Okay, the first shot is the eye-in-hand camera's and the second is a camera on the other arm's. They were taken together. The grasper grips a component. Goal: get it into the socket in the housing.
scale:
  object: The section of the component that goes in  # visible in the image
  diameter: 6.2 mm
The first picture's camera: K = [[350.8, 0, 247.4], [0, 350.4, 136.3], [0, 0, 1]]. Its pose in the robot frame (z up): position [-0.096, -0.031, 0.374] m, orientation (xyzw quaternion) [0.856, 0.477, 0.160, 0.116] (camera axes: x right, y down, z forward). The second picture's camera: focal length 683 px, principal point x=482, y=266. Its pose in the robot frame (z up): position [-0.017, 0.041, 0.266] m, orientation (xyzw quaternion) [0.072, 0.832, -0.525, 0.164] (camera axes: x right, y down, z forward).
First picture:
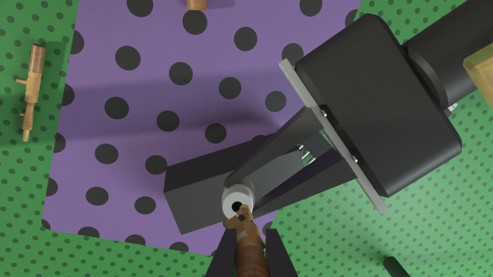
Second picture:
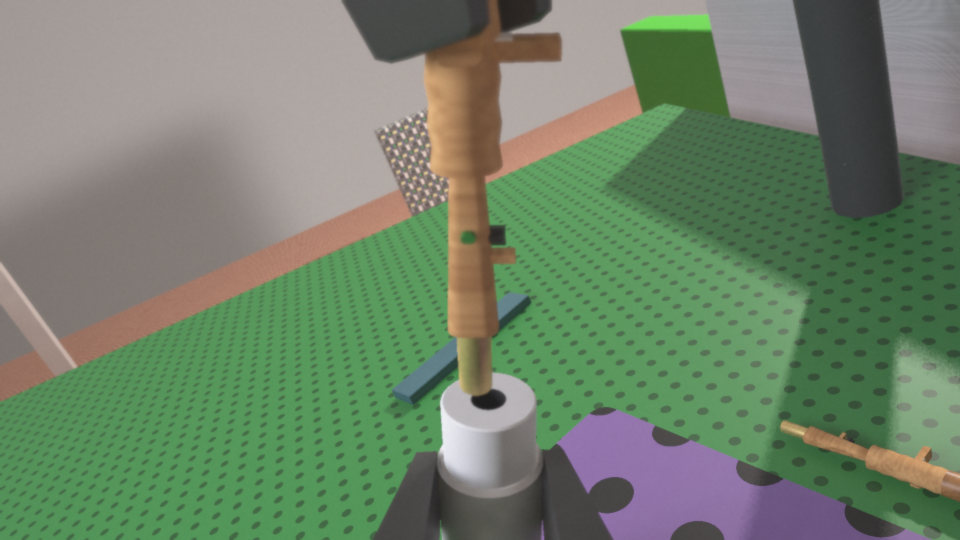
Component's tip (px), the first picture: x=244, y=209
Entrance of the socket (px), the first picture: x=237, y=206
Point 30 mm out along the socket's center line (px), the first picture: x=235, y=222
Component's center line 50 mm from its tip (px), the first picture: x=248, y=238
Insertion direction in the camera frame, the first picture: [0.01, -0.08, 1.00]
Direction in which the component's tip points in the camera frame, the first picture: [-0.04, -0.05, 1.00]
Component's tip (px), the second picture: x=476, y=385
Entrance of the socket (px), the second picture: x=488, y=399
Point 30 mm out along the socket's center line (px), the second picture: x=485, y=261
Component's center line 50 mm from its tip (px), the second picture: x=464, y=125
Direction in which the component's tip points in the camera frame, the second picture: [0.03, 0.87, 0.48]
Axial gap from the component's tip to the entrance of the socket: 6.1 mm
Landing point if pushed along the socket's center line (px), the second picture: x=477, y=411
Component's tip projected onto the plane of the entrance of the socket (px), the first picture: x=244, y=206

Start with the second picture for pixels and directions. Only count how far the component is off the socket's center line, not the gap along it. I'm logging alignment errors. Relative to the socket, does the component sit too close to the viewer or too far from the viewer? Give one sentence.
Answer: It sits too close to the viewer.

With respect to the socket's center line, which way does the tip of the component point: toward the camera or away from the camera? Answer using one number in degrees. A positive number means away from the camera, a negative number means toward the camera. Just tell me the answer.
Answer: 3

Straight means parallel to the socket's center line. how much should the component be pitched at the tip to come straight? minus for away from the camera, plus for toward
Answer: +3°

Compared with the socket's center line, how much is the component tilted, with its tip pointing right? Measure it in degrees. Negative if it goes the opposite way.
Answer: 0

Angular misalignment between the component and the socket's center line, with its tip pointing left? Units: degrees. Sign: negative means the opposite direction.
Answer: 0

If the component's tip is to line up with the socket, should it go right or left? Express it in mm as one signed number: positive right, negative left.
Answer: 2.3

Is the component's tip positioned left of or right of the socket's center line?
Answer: Left
